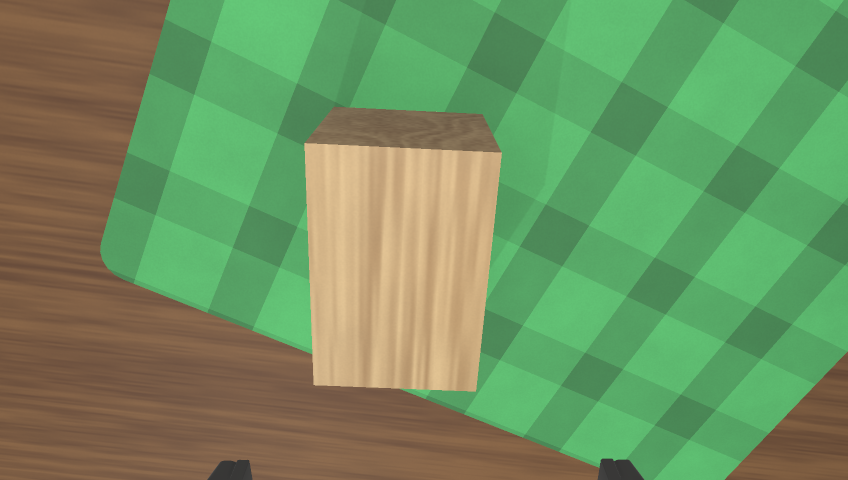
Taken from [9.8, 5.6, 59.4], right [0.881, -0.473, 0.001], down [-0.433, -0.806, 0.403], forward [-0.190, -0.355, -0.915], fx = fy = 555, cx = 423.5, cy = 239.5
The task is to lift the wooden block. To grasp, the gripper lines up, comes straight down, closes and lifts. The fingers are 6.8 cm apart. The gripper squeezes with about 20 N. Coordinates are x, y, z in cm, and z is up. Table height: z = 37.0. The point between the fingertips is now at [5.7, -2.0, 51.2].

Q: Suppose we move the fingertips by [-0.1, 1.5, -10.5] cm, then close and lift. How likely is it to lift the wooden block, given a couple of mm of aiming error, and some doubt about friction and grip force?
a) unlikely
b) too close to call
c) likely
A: c
